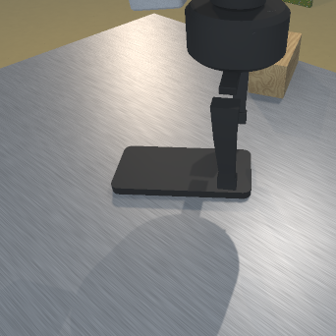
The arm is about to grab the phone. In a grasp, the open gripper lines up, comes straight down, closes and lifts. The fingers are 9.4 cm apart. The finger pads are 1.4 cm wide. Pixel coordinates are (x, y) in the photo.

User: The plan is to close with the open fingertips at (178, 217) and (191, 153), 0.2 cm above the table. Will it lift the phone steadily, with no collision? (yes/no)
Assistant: no
